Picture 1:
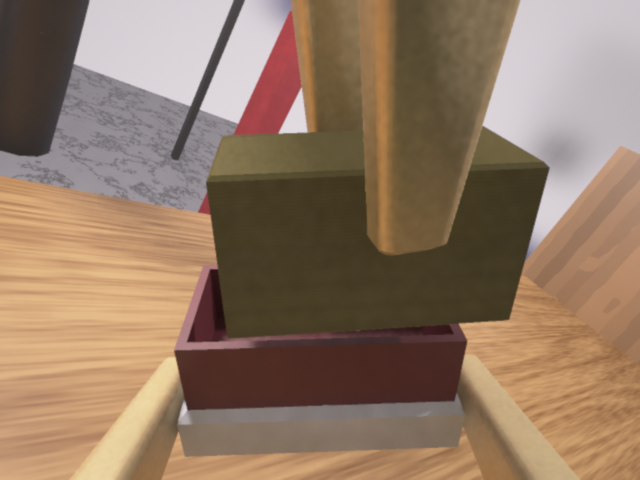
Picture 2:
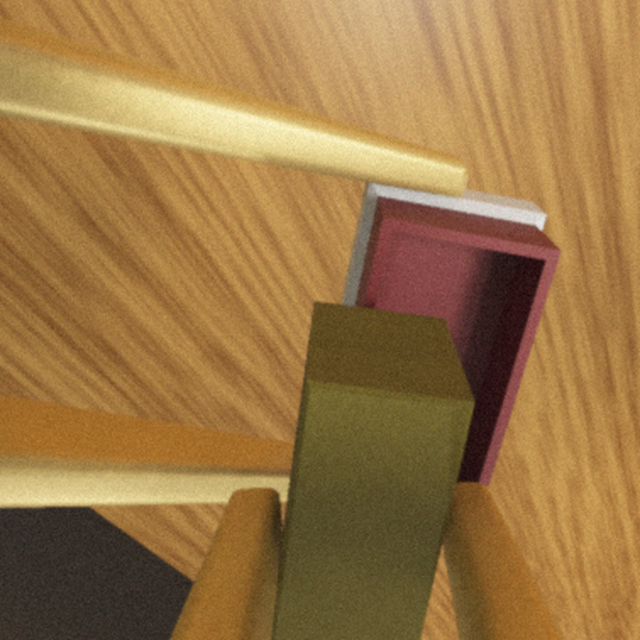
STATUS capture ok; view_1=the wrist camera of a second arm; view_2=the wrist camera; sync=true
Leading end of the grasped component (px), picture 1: (359, 294)
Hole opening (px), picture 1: (318, 298)
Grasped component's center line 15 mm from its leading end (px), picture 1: (364, 199)
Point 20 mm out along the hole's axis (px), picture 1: (317, 189)
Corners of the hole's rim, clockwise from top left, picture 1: (209, 269), (420, 263), (454, 334), (186, 342)
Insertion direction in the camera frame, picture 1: [0.01, 0.88, 0.48]
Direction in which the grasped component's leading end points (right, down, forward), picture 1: [0.01, 0.88, 0.48]
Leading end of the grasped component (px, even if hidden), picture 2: (357, 438)
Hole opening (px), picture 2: (432, 385)
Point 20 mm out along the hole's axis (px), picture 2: (454, 469)
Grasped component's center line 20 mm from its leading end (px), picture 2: (361, 541)
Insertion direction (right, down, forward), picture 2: [0.03, -0.33, 0.94]
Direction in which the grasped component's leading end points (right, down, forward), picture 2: [0.03, -0.33, 0.94]
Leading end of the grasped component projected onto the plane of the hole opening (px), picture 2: (356, 409)
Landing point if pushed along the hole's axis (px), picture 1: (357, 335)
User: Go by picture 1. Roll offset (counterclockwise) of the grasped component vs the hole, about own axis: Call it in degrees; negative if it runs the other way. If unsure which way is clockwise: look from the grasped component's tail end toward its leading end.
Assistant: +3
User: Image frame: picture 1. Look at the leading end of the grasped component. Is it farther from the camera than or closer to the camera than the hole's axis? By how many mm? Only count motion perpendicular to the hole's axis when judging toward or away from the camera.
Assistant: Closer, 9 mm
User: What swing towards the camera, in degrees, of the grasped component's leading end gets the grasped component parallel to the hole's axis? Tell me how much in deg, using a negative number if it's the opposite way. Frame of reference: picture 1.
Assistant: 0
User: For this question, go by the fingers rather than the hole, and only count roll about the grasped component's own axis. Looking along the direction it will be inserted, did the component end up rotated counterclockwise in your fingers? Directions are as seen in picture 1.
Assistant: No
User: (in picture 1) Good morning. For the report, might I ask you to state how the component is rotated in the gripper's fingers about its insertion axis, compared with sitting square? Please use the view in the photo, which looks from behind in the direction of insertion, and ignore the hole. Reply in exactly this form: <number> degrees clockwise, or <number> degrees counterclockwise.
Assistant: 10 degrees clockwise
